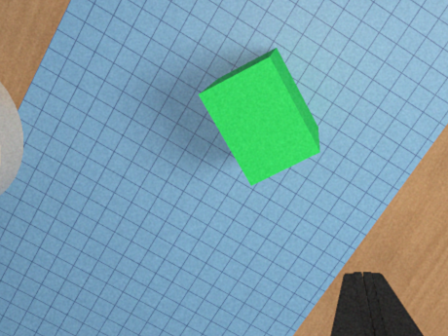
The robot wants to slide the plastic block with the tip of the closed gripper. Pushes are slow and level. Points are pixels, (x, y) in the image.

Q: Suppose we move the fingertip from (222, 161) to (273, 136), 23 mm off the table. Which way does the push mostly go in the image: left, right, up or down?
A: right

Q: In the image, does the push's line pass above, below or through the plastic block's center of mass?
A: Below it

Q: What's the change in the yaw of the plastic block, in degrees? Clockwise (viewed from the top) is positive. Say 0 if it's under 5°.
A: -35
